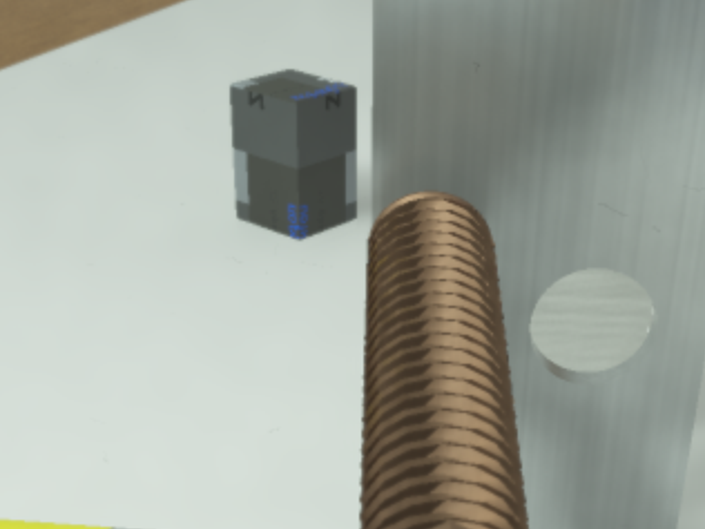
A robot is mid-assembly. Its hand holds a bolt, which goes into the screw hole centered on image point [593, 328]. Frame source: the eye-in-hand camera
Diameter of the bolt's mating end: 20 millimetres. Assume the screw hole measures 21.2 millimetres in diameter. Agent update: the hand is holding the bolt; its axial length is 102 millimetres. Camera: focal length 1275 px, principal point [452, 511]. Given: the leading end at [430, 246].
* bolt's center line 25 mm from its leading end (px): [434, 337]
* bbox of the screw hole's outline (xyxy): [530, 268, 657, 384]
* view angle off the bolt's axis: 30°
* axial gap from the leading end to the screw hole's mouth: 8.0 mm
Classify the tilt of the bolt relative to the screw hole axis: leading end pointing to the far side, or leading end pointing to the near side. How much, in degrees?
9° to the near side
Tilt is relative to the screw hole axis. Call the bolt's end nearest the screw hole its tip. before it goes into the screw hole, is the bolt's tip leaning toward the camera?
yes
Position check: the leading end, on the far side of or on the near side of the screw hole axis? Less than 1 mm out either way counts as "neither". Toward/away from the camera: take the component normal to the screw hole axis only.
near side
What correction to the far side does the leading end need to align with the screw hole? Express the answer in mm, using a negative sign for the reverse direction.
20.6
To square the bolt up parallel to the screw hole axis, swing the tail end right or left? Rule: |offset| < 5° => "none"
none
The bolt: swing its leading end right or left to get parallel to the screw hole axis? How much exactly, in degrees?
1° right
